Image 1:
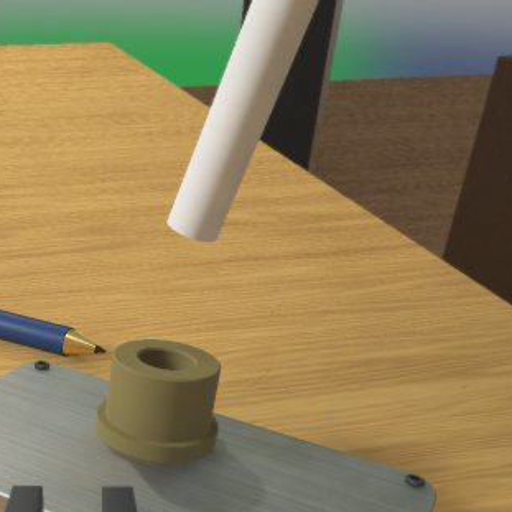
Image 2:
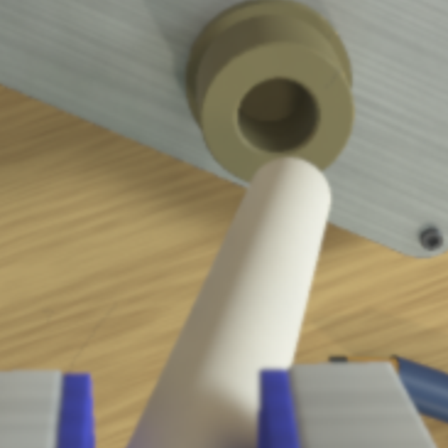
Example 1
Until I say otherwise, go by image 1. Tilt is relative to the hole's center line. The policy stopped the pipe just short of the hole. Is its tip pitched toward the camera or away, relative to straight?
Its tip is pitched away from the camera.
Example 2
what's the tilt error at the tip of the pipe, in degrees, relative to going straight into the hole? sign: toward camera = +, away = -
-7°
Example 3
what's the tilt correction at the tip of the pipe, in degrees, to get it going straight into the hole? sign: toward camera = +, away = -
+7°
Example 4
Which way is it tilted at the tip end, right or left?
left
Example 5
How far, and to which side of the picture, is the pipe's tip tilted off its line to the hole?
13° to the left
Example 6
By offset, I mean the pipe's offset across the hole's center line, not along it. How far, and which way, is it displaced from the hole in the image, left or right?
1.3 mm right
